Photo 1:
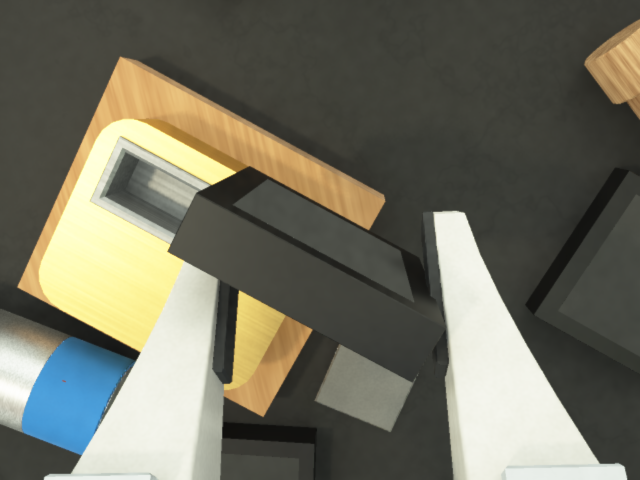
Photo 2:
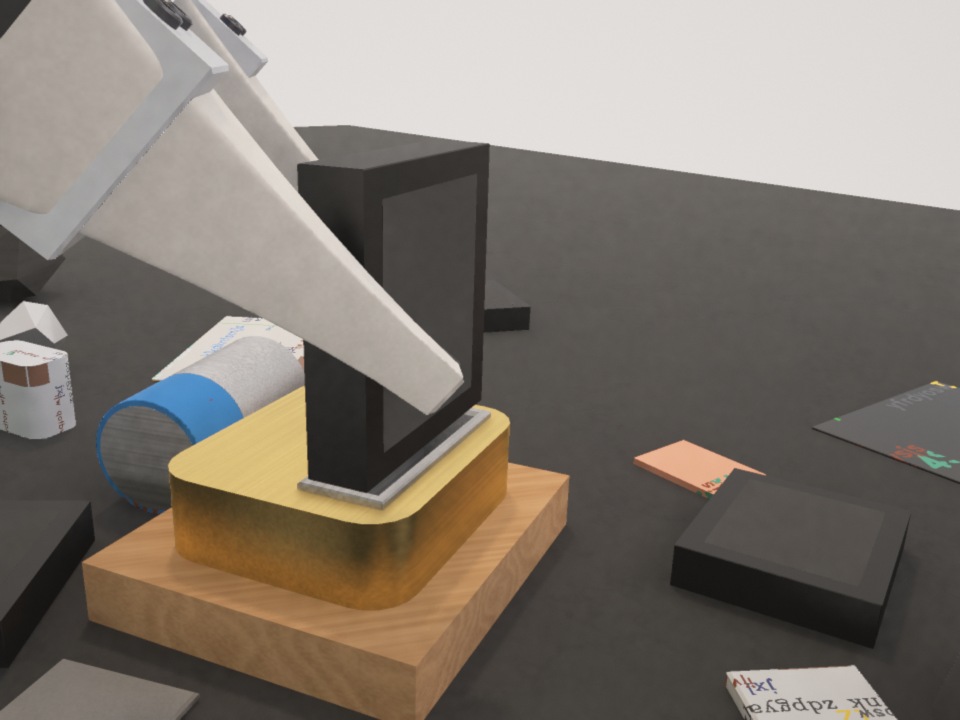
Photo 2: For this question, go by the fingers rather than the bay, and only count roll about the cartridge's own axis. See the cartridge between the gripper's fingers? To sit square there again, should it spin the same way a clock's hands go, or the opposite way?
It should spin the opposite way to a clock's hands, by 32°.

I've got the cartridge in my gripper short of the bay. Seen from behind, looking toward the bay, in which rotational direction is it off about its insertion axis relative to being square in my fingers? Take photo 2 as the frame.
Clockwise

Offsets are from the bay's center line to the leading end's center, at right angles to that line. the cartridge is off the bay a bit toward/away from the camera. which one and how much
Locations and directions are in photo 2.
toward, 37 mm

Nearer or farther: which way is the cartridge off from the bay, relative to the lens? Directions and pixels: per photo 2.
Nearer

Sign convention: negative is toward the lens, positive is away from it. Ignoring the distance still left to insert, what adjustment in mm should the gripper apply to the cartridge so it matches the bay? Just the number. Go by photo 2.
37
